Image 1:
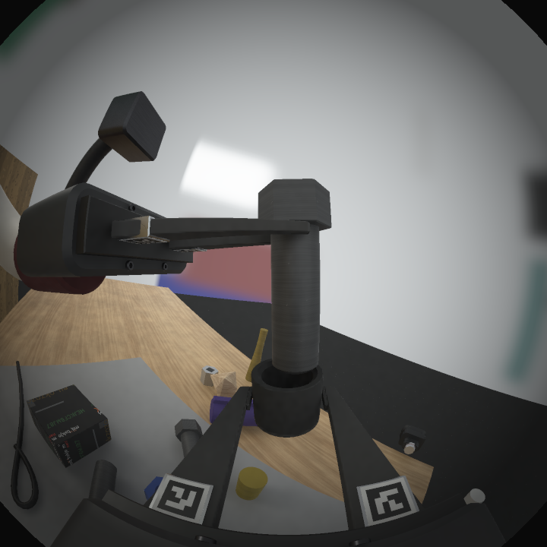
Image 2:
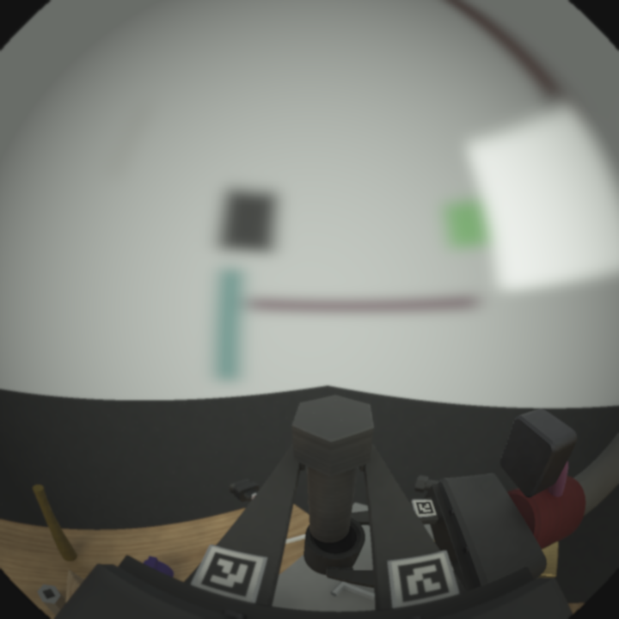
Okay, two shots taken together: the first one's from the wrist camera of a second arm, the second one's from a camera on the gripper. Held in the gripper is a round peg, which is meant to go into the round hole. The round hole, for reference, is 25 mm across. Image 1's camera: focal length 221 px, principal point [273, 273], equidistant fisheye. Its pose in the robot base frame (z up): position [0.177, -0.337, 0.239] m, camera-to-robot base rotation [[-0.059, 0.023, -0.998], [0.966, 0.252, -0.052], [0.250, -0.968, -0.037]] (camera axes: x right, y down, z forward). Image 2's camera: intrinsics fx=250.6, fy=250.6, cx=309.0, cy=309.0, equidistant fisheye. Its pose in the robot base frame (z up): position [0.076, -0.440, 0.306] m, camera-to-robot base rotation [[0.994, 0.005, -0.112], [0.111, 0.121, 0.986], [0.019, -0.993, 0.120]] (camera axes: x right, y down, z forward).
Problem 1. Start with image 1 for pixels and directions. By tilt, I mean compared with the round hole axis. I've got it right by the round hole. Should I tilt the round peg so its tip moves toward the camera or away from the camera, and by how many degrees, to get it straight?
Tip away from the camera, 4°
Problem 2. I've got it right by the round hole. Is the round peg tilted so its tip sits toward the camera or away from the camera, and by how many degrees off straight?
Tip toward the camera, 4°
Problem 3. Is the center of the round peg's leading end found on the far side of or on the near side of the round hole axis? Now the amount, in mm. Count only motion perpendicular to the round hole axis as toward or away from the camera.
far side, 4.0 mm
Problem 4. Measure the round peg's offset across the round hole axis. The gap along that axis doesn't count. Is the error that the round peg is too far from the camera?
Yes
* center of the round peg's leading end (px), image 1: [295, 365]
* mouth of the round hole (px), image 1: [287, 371]
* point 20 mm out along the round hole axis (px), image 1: [287, 333]
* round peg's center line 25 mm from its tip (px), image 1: [295, 317]
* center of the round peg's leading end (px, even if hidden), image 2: [329, 528]
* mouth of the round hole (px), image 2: [335, 535]
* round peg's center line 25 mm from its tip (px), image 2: [330, 505]
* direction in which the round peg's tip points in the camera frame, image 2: [0.02, 0.99, 0.14]
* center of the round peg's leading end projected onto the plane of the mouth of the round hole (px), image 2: [329, 529]
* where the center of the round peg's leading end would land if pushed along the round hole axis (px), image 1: [295, 367]
